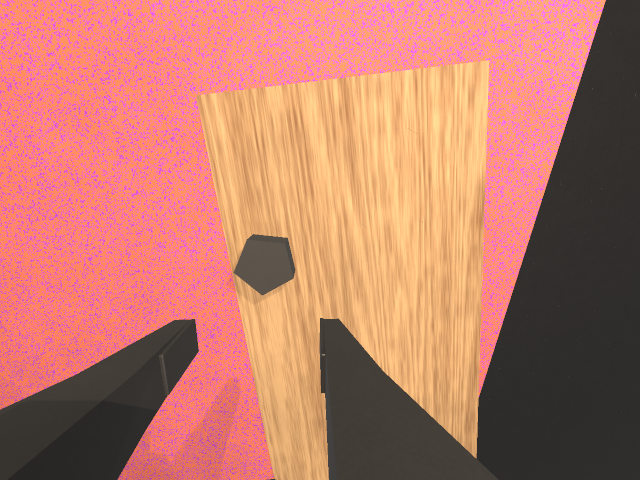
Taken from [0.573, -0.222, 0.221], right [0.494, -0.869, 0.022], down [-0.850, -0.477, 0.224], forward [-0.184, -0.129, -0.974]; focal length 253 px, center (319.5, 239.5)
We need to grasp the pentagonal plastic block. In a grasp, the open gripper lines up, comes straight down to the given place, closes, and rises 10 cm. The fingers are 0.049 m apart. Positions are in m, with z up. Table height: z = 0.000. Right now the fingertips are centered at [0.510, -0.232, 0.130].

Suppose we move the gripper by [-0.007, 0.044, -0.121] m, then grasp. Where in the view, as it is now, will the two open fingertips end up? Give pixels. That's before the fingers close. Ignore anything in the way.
[209, 234] and [267, 234]

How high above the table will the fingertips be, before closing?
0.009 m

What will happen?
A finger hits the pentagonal plastic block on the way in.
